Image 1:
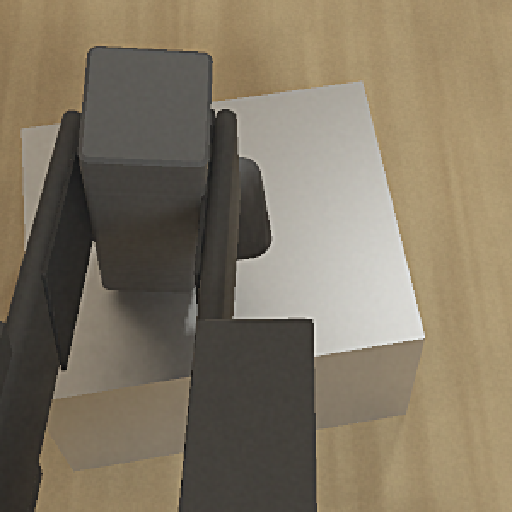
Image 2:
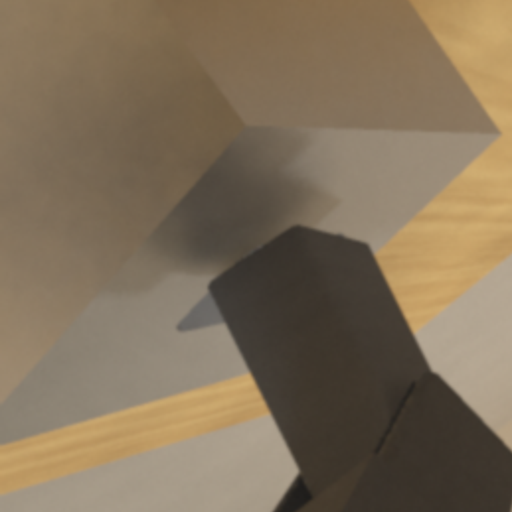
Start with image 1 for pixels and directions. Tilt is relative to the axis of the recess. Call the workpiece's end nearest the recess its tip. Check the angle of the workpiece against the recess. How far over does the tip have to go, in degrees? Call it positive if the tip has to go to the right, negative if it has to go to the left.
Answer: +4°
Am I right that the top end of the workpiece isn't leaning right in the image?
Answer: No
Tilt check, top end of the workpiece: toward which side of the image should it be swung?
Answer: Left
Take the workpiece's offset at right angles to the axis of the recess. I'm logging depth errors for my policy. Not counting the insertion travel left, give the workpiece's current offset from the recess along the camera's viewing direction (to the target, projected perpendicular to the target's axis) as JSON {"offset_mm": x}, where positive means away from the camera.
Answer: {"offset_mm": -6.5}
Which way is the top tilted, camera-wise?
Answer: Toward the camera.
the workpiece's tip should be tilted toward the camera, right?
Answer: yes
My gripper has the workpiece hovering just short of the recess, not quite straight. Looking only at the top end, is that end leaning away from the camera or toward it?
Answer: Toward the camera.
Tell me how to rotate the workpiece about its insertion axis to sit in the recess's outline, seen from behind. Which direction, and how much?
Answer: Counterclockwise, 9 degrees
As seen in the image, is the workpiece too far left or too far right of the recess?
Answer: Too far left
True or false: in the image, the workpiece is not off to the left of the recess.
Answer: False
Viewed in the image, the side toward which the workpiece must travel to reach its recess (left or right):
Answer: Right
